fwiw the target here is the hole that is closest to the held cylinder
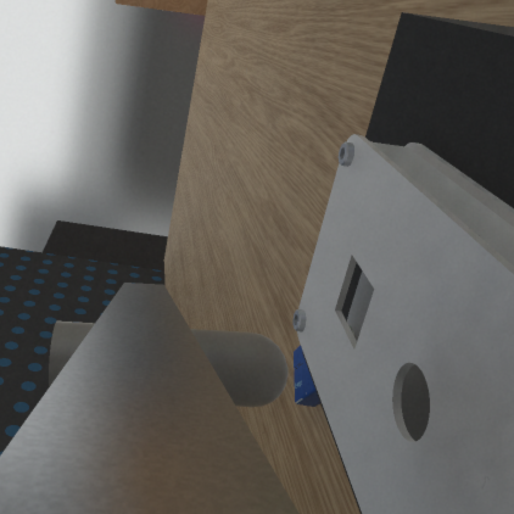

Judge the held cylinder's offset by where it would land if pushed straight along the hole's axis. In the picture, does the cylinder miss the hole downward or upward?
It misses upward in the picture.

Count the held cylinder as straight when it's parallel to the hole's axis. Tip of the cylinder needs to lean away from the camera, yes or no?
Yes

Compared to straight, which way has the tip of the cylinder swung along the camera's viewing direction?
Toward the camera

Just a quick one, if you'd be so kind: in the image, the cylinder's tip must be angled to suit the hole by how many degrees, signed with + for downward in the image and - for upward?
+5°

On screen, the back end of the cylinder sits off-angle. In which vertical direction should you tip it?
Up
